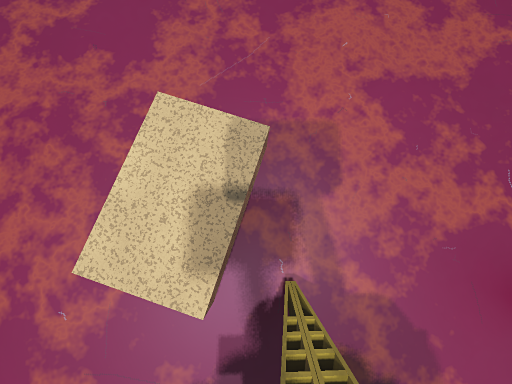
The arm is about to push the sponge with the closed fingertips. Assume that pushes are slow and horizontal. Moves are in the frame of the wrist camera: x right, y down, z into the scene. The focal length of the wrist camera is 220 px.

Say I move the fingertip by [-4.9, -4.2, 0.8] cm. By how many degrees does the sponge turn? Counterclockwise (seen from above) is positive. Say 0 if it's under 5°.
0
